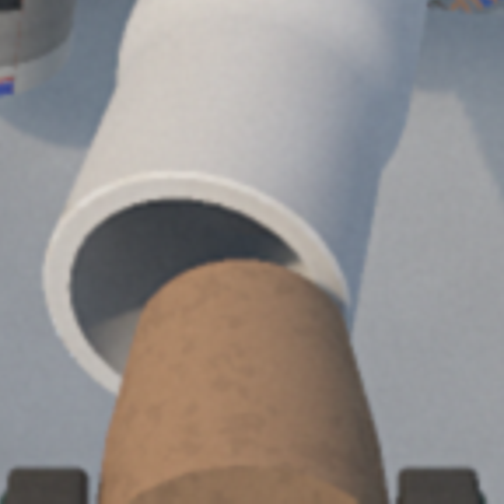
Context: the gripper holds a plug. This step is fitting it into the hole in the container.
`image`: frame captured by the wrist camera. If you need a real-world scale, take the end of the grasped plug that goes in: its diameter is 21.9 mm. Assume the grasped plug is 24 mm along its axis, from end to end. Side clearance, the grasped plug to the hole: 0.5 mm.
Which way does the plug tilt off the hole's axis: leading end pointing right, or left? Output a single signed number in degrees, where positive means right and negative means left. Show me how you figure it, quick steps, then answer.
Leading end at [241, 347]
10 mm back along its center line: [242, 437]
If it were straight, that would be at [218, 434]
The difference has a component of 23.1 px right
At about 12.56 px/mm, that's 23.1 / 12.56 = 1.8 mm
Its rear end leans asin(1.8 / 10) = 10° that way, so its leading end points left
So: -10

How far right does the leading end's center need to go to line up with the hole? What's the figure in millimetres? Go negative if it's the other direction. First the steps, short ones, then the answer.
Leading end at [241, 347], hole at [194, 306]
Gap along the axis ≈ 3.3 mm
Pushed straight in, it lands at [248, 320]
Its miss has a component of 55.7 px right
Scale that way ≈ 11.54 px/mm
Offset = 55.7 / 11.54 = 4.8 mm
So: -4.8
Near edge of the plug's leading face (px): [265, 262]
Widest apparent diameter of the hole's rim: 261 px
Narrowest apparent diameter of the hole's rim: 202 px
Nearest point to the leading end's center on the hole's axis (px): [187, 332]
